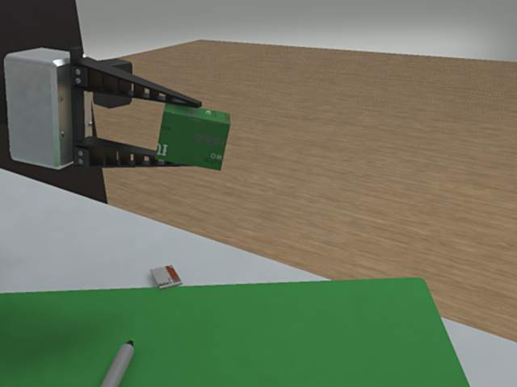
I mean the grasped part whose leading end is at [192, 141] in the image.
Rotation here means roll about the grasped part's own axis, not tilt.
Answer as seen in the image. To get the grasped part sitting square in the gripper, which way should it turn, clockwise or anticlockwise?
anticlockwise

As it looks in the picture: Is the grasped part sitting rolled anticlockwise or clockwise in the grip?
clockwise
